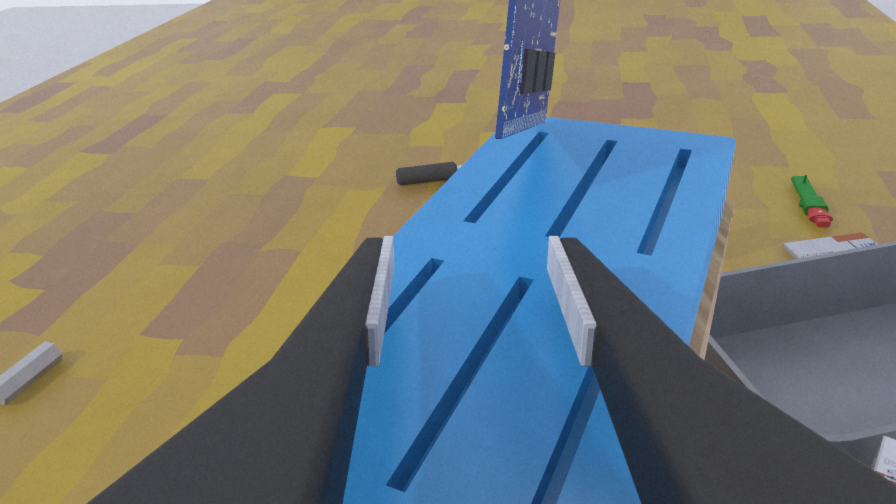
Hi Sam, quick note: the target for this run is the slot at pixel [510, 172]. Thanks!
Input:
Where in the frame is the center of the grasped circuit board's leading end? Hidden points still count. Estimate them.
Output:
x=523, y=129
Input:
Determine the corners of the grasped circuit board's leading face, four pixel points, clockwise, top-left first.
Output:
x=495, y=138, x=539, y=122, x=545, y=122, x=502, y=139
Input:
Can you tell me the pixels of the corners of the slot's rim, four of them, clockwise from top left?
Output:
x=539, y=131, x=549, y=132, x=475, y=223, x=462, y=221
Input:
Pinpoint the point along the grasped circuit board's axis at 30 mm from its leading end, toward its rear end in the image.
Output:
x=536, y=13
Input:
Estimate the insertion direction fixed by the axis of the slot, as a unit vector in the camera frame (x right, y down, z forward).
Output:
[0.06, 0.84, 0.54]
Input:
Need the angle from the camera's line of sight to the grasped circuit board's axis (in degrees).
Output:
84°
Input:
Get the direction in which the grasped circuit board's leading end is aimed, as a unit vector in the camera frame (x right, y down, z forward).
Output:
[-0.08, 0.96, 0.28]
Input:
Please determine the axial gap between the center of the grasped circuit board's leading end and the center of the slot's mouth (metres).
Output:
0.009 m
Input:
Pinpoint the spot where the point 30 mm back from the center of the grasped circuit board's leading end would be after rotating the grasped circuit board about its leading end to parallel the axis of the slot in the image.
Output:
x=523, y=16
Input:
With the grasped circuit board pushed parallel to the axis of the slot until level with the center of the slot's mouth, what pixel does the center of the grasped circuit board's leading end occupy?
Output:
x=523, y=160
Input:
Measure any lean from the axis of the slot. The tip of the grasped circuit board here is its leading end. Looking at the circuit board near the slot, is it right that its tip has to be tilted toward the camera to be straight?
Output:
No
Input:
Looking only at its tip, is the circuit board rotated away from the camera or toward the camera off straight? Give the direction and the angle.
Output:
Toward the camera, 17°
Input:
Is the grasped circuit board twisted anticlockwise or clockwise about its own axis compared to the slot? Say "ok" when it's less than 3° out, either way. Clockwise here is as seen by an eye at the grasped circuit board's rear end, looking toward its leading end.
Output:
anticlockwise
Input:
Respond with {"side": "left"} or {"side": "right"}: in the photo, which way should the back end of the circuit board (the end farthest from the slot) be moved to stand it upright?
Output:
{"side": "left"}
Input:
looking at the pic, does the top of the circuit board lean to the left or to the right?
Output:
right
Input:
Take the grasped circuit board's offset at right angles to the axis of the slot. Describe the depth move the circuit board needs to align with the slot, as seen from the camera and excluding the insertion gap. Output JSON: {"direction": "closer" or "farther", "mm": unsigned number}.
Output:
{"direction": "closer", "mm": 7}
